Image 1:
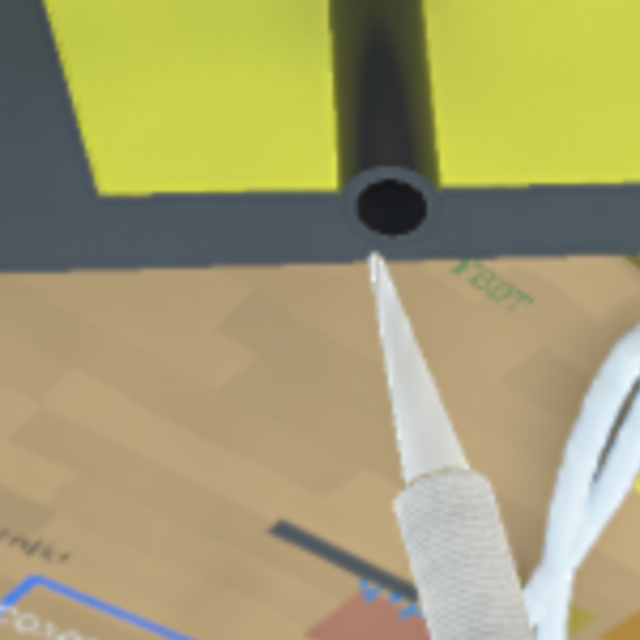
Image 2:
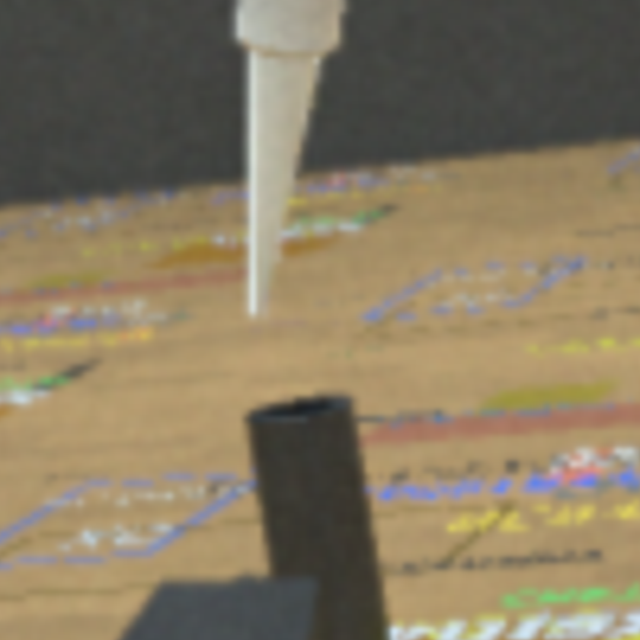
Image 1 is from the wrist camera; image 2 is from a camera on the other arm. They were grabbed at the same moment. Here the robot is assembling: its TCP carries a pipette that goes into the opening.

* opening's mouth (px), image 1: [391, 208]
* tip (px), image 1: [375, 258]
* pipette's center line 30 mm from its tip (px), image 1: [462, 565]
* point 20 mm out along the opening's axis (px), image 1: [403, 370]
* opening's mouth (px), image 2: [299, 407]
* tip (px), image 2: [257, 314]
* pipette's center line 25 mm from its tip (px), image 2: [288, 20]
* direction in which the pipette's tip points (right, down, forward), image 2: [-0.11, 0.97, 0.22]
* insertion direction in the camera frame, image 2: [0.15, 0.99, 0.07]
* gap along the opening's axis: 8.1 mm
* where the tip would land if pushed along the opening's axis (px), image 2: [273, 410]
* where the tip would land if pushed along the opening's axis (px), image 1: [370, 194]
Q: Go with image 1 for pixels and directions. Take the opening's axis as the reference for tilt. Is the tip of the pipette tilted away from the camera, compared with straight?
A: No
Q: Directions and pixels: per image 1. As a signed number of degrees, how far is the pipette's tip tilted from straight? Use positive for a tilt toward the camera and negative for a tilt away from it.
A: +14.0°
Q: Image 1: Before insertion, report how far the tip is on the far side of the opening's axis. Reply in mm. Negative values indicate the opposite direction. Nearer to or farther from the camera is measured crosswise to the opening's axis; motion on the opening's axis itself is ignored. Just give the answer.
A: -1.5
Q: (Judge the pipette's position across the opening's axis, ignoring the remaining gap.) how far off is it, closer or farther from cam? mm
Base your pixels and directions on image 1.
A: closer, 1.5 mm
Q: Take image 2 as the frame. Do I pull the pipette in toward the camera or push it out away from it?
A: Pull it in toward the camera, 0.9 mm.
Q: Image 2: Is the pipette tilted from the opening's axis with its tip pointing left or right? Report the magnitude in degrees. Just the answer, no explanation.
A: left, 14.3 degrees
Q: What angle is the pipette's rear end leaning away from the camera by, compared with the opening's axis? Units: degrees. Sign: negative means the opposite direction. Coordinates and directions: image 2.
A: -10.0
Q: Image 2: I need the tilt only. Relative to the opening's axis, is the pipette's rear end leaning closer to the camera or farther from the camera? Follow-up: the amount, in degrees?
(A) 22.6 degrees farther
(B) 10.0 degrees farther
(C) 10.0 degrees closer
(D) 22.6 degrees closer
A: C
